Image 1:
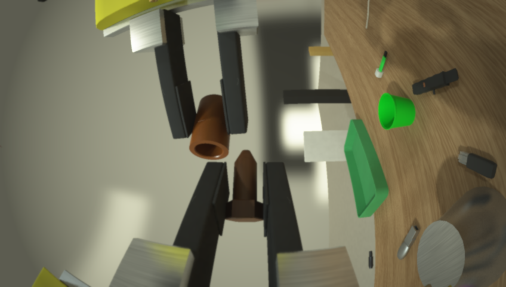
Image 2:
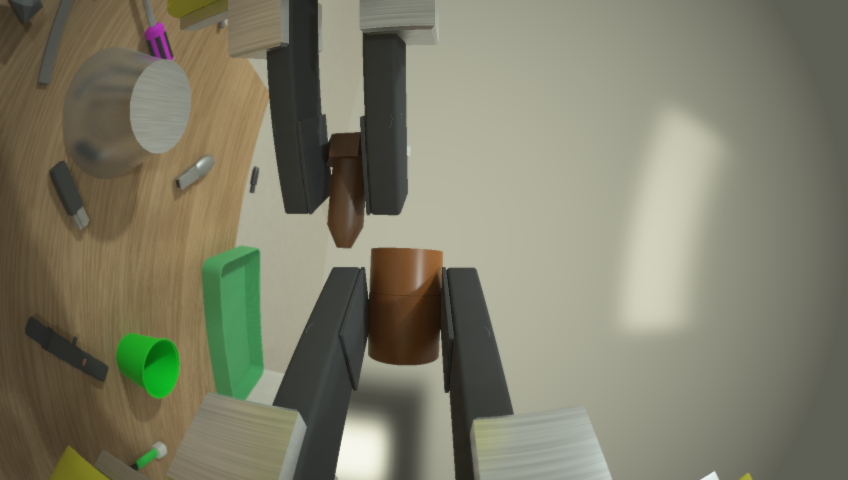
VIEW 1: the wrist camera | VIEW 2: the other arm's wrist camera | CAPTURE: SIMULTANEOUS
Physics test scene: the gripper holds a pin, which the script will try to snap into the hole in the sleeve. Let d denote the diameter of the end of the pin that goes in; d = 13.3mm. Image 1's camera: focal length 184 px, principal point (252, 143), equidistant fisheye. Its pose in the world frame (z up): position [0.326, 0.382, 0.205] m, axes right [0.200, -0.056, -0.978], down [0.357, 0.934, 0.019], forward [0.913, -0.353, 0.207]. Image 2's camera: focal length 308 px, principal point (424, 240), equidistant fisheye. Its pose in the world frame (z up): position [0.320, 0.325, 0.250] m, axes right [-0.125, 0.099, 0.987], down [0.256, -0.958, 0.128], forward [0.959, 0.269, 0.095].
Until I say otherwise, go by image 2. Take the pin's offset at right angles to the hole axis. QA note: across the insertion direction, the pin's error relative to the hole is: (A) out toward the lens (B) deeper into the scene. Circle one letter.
B

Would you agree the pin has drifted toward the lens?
No
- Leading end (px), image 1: (246, 151)
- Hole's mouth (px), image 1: (208, 151)
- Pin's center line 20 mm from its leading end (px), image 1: (245, 183)
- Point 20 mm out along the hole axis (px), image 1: (204, 182)
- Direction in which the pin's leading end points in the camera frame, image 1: [0.01, -0.86, 0.51]
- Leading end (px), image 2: (343, 247)
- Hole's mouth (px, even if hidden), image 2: (407, 250)
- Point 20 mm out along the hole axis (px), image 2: (409, 193)
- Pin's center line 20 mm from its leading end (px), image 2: (347, 193)
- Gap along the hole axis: 0.2 mm
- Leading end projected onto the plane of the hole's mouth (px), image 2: (343, 248)
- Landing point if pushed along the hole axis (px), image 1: (246, 151)
